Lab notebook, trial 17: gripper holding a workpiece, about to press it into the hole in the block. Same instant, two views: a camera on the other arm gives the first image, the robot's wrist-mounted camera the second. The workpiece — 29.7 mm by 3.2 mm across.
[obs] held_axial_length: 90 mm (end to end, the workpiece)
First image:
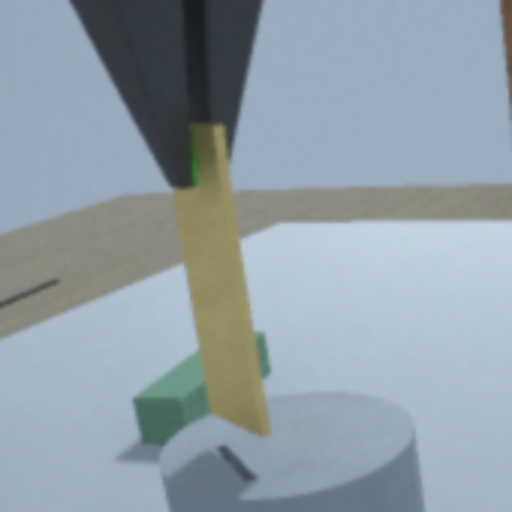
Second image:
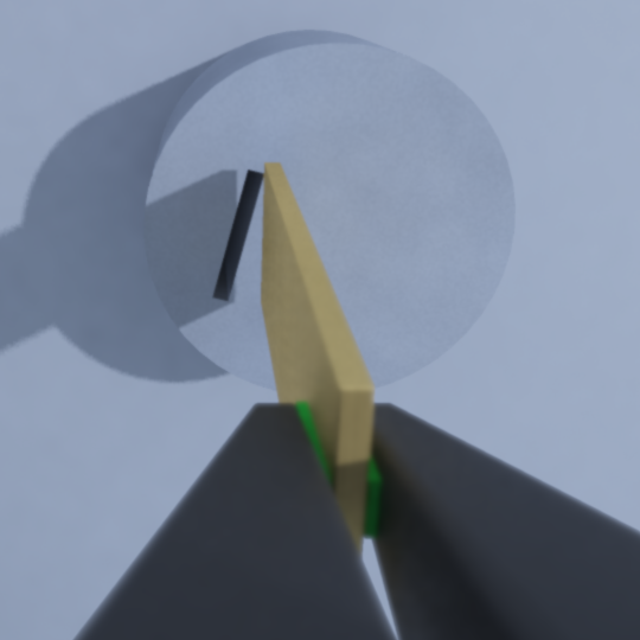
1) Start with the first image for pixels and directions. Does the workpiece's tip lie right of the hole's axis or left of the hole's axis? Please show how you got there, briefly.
Tip at (240, 424), hole at (235, 462)
Gap along the axis ≈ 9.3 mm
Pushed straight in, it lands at (245, 452)
Its miss has a component of 11.8 px right
Scale that way ≈ 3.31 px/mm
Offset = 11.8 / 3.31 = 3.6 mm
=> Right

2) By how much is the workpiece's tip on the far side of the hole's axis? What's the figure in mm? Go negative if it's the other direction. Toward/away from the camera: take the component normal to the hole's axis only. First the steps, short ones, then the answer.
The first image: tip at (240, 424), hole at (235, 462)
The second image: tip at (270, 233), hole at (237, 237)
Let g be the gap along the axis, d the offset away from the first image's camera, and s the offset to the right in the first image
s ≈ 3.6 mm
In the first image it looks 11.0 mm out along the axis: 0.92 g + 0.4 d = 11.0
In the second image it looks 0.1 mm out along the axis: 0.32 g - 0.76 d + 0.56 s = 0.1
Solving: g = 9.2 mm, d = 6.4 mm
=> 6.4

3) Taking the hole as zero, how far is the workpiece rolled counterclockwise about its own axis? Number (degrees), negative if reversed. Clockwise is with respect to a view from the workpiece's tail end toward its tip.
14

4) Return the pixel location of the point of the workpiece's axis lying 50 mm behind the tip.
(212, 263)

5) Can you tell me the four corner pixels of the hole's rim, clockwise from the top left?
(214, 447), (226, 444), (257, 478), (245, 482)

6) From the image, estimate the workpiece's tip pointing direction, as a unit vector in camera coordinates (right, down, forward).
[0.11, 0.97, 0.22]

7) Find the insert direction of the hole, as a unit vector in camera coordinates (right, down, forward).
[0.11, 0.97, 0.22]

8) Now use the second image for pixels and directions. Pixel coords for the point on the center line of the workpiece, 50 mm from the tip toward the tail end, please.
(298, 341)

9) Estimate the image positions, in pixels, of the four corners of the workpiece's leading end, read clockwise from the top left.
(264, 162), (280, 162), (275, 300), (260, 300)

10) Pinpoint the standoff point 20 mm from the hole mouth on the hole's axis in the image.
(242, 269)

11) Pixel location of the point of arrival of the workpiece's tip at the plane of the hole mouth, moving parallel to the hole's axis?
(266, 219)

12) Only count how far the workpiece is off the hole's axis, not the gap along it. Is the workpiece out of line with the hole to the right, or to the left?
right

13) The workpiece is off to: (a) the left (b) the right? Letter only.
b

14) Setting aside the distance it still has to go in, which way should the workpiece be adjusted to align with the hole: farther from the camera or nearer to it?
Farther

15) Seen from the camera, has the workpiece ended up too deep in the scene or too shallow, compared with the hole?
Too shallow
